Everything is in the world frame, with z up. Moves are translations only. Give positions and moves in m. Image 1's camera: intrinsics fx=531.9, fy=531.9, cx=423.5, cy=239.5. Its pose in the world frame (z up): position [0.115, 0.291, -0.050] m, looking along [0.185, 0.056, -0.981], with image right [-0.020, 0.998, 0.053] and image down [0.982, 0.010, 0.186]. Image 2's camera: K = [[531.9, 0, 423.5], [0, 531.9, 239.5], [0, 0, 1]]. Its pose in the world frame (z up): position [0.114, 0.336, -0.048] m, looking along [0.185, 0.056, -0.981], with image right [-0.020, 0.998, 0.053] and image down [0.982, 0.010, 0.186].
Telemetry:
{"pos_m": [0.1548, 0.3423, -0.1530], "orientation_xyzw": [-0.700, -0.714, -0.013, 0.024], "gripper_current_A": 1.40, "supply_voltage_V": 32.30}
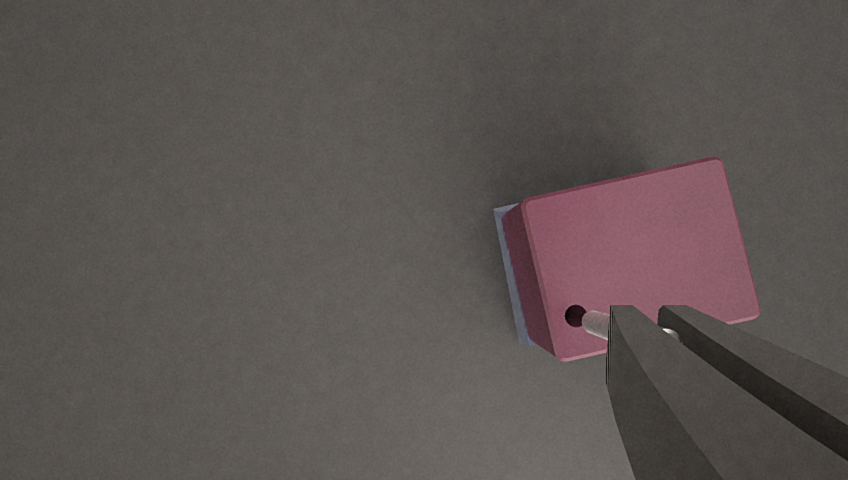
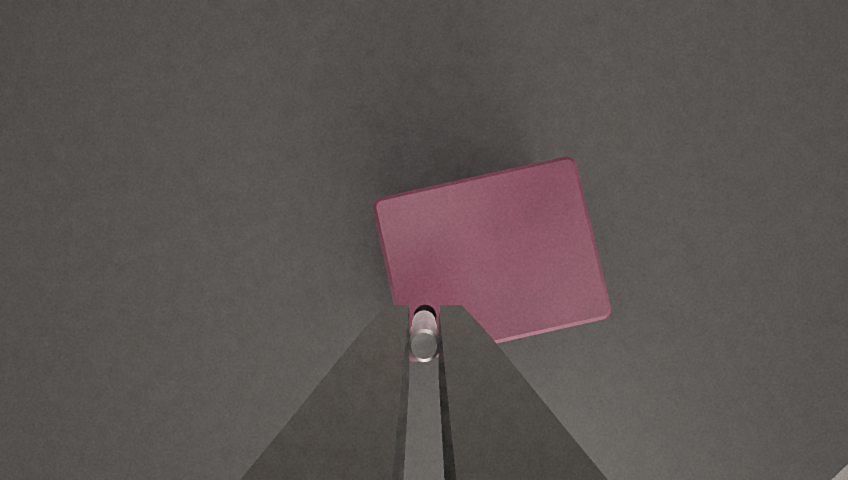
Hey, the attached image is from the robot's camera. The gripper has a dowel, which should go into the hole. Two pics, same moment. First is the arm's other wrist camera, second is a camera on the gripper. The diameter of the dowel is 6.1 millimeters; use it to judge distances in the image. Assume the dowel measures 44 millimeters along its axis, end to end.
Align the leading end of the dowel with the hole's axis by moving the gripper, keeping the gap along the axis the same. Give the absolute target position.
[0.1547, 0.3426, -0.1530]
